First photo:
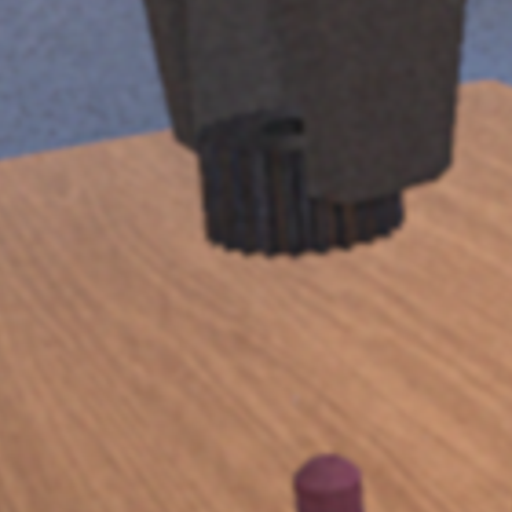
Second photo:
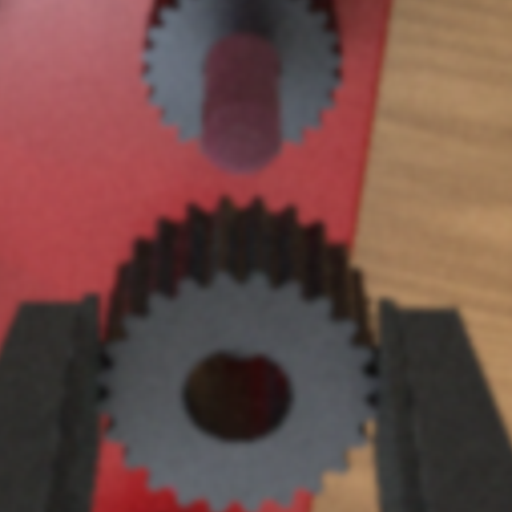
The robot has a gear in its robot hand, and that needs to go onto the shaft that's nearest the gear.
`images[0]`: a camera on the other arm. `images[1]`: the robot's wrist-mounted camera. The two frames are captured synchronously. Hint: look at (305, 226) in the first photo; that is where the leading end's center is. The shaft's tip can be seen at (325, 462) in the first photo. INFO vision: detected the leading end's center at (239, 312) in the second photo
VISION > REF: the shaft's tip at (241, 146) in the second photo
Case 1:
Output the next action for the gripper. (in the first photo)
It's lined up and straight, so guide it straight on.
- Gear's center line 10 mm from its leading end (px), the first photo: (299, 152)
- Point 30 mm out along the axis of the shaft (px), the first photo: (307, 257)
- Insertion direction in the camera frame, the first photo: [0.04, 0.91, 0.41]
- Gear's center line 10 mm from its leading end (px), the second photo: (238, 372)
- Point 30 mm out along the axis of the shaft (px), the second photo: (239, 288)
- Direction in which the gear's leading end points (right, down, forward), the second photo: [0.01, -0.32, 0.95]
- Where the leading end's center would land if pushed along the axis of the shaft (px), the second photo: (241, 146)
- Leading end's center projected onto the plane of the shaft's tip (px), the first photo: (325, 462)

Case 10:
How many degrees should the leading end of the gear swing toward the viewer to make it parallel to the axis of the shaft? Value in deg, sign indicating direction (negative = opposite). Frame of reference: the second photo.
0
